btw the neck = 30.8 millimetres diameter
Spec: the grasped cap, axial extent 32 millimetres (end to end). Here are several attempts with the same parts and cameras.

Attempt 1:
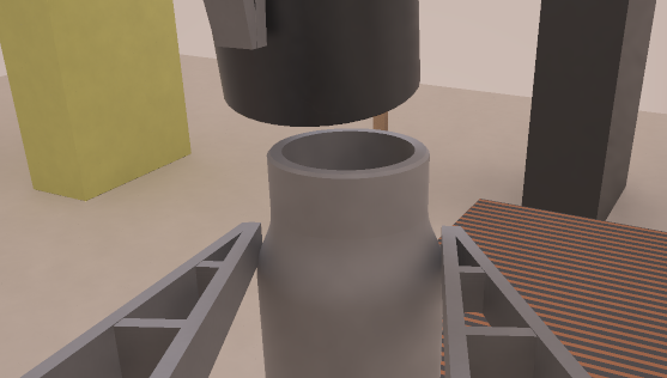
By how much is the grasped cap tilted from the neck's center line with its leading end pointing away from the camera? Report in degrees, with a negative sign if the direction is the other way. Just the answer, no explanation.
10

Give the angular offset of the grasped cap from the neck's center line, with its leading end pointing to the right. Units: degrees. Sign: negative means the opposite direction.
3

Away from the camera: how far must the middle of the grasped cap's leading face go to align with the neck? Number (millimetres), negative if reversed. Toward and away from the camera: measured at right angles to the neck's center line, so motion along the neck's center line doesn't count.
-2

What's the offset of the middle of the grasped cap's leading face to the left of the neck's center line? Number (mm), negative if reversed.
5

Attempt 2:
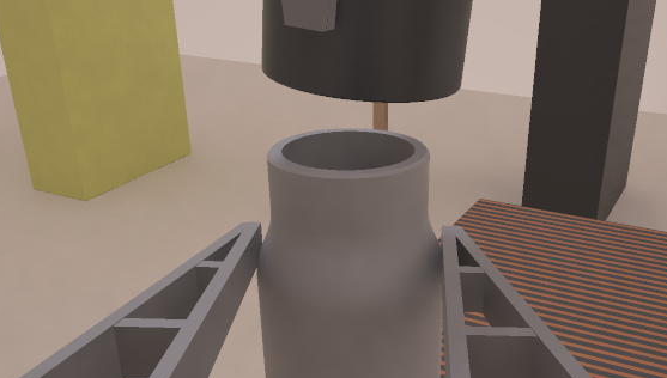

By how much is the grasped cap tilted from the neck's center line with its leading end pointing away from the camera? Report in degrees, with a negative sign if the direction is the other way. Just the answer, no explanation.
1

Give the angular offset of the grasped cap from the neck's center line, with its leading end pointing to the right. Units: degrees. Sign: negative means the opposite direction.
-5

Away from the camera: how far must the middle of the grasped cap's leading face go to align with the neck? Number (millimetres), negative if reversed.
0

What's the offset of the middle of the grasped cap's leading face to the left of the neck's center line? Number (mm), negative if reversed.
-3

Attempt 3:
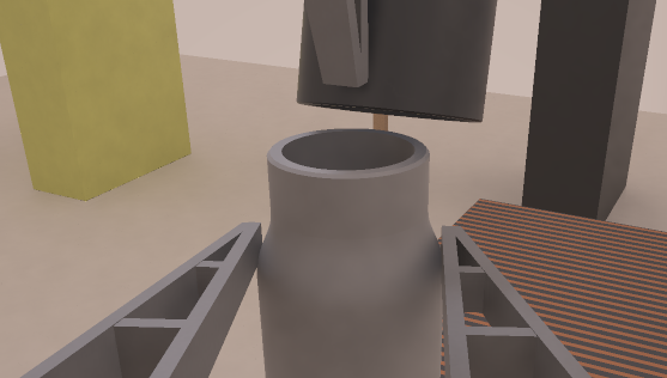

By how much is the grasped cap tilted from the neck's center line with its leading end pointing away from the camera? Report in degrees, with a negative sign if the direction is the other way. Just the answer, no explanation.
-15

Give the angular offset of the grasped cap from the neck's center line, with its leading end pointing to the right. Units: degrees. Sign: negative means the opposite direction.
-6

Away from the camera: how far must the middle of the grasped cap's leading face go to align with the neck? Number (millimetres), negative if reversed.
-6

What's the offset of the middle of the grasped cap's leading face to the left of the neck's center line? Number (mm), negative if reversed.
-8

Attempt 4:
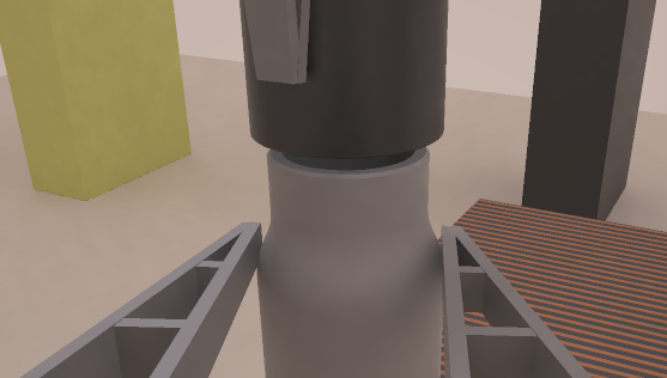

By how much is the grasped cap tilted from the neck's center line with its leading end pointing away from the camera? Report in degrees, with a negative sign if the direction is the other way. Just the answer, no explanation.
0

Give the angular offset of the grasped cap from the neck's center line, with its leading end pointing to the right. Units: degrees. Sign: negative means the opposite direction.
0

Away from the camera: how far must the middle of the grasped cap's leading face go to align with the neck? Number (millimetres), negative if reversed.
0

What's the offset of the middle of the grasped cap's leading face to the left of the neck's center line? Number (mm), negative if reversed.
0

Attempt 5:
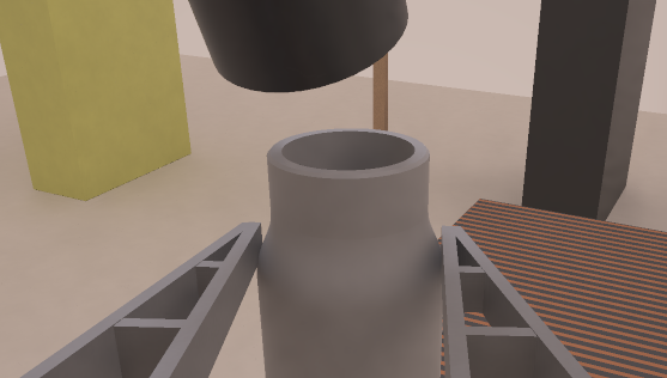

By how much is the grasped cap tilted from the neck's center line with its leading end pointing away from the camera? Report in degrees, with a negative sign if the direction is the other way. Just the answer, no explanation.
22

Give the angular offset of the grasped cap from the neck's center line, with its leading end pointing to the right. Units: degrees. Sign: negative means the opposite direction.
12

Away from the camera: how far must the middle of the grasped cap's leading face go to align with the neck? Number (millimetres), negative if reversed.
-3

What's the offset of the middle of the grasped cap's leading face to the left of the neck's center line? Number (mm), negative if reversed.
6

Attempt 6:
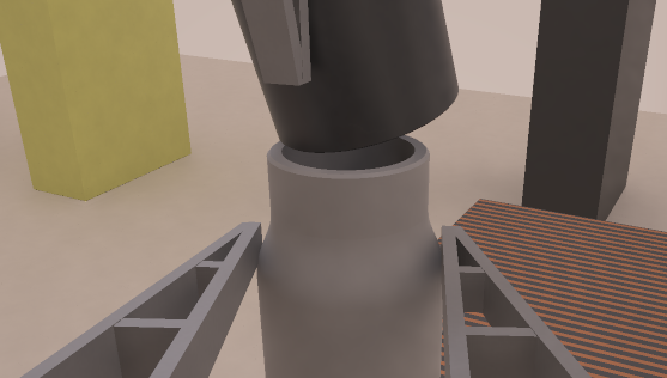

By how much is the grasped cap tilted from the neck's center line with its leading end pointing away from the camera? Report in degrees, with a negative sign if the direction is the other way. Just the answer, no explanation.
7

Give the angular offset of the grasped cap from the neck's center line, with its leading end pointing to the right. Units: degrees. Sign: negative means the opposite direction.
14

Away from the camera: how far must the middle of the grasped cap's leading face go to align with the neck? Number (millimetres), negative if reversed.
-7

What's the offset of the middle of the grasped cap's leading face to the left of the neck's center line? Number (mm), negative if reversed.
-4

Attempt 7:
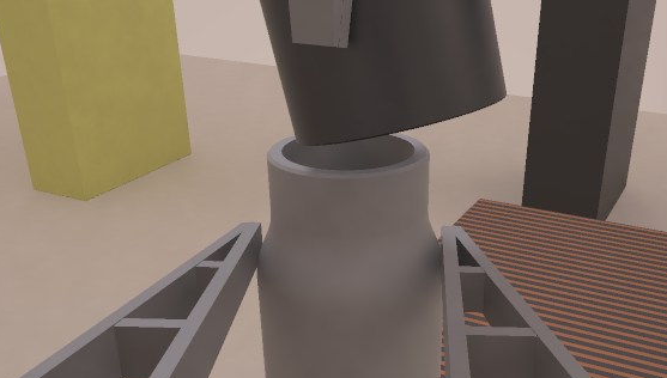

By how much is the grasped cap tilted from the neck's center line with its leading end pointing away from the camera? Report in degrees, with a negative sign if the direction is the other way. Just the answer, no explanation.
-9

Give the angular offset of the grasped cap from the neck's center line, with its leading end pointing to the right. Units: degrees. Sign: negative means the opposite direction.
13

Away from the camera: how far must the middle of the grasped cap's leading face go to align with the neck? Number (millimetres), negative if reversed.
13

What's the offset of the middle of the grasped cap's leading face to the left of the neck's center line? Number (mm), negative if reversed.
-9

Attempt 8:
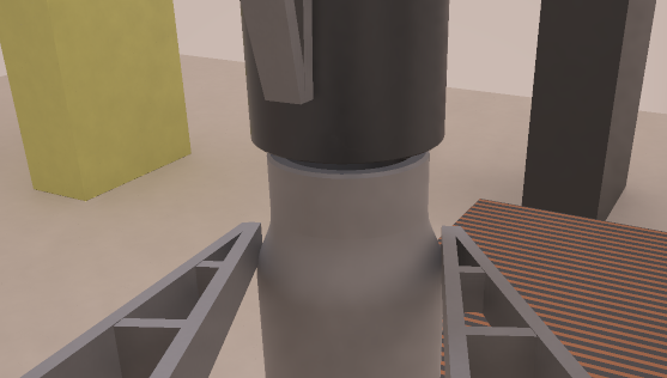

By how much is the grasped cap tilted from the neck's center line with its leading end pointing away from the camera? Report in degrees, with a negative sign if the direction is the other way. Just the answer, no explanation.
0

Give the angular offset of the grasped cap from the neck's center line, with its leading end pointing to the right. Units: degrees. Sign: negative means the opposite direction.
0

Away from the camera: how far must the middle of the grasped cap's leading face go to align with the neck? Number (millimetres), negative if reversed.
0

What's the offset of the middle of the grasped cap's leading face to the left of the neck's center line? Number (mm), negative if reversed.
0
